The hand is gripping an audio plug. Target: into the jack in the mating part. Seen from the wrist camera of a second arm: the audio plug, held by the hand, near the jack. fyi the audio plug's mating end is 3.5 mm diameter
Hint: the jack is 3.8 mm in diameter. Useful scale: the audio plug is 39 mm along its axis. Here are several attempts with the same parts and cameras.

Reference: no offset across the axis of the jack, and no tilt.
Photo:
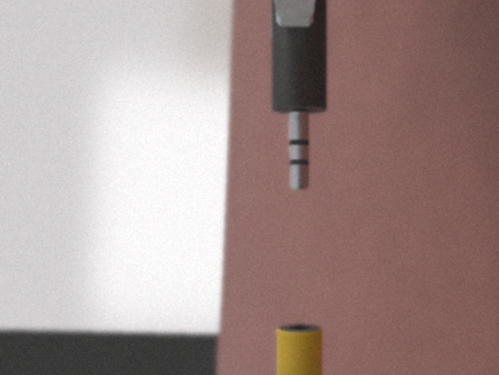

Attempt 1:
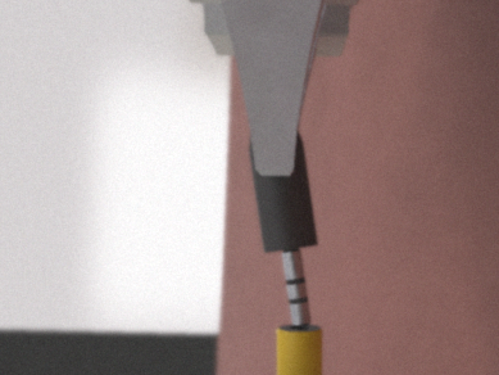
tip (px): (302, 325)
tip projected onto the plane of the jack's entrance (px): (302, 329)

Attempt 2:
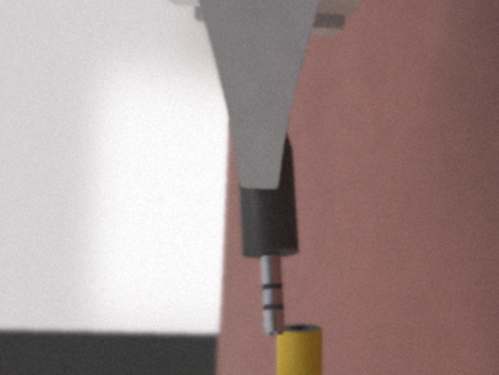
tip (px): (275, 335)
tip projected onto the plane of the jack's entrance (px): (275, 337)
